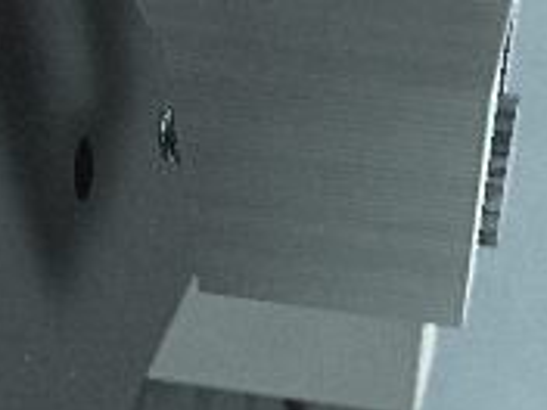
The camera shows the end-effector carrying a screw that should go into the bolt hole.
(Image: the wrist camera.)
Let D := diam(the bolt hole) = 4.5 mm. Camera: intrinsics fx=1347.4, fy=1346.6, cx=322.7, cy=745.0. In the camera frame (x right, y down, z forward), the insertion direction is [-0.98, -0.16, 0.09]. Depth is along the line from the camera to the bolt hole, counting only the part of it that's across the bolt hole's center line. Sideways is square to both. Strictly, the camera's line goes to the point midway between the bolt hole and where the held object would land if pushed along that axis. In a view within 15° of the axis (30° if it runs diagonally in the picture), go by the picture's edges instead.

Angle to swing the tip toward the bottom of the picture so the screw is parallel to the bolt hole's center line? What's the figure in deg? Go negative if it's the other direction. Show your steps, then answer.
Tip at (166, 131)
20 mm back along its center line: (450, 166)
If it were straight, that would be at (450, 167)
The difference has a component of 1.4 px toward the top of the picture
At about 16.0 px/mm, that's 1.4 / 16.0 = 0.1 mm
Its rear end leans asin(0.1 / 20) = 0° that way
Answer: 0
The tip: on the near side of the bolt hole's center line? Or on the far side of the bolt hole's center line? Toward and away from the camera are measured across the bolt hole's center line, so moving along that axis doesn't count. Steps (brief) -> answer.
Tip at (166, 131), bolt hole at (83, 169)
Gap along the axis ≈ 7.0 mm
Pushed straight in, it lands at (69, 119)
Its miss has a component of 17.0 px to the near side
Scale that way ≈ 4.37 px/mm
Offset = 17.0 / 4.37 = 3.9 mm
Answer: near side
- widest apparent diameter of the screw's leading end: 63 px
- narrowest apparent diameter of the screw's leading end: 15 px
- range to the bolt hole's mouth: 10.9 cm
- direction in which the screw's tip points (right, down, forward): [-0.98, -0.16, 0.10]
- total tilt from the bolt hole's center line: 1°
